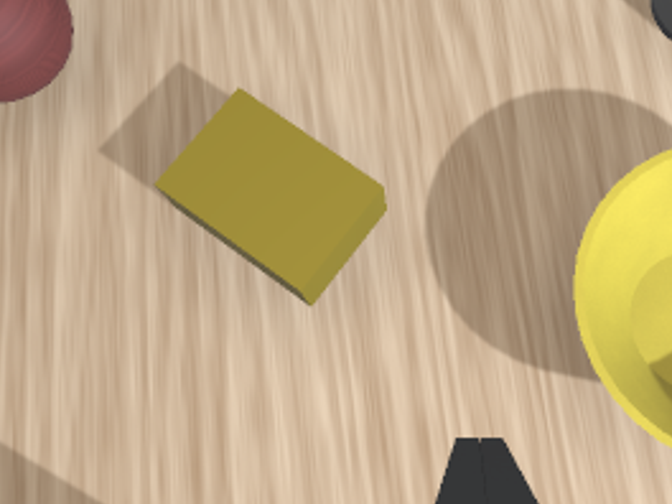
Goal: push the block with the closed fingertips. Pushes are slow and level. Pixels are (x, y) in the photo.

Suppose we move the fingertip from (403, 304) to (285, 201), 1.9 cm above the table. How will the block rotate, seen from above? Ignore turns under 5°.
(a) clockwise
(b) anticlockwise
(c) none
c
